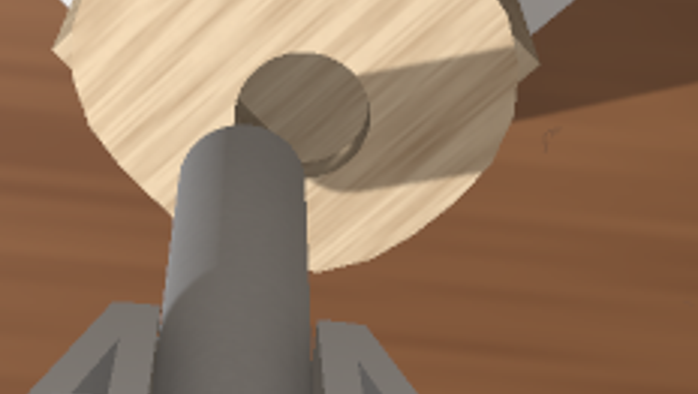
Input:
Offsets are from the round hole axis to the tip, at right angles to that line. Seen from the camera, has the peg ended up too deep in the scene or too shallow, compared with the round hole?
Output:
Too deep
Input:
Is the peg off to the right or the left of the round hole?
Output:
It's off to the left.
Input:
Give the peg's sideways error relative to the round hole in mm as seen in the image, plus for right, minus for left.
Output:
-4.7 mm
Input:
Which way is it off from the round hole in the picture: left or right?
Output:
Left
